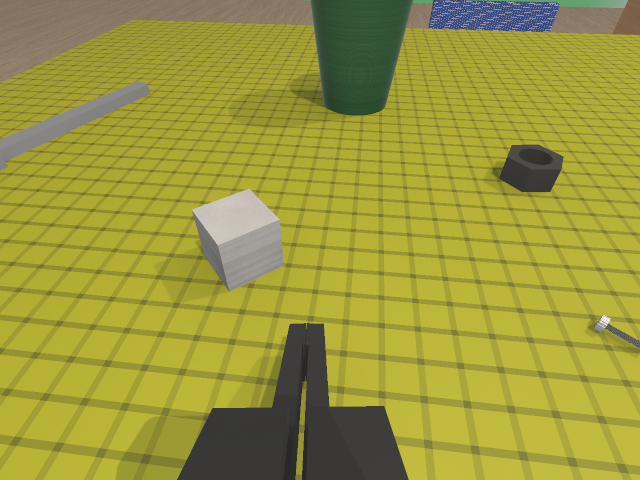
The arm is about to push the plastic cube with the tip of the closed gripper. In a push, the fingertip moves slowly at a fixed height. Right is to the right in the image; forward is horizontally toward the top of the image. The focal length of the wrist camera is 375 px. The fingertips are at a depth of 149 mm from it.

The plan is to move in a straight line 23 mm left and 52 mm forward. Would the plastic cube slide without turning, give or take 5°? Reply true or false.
false

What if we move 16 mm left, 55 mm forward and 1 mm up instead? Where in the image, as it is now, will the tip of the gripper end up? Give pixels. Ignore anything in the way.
[278, 242]
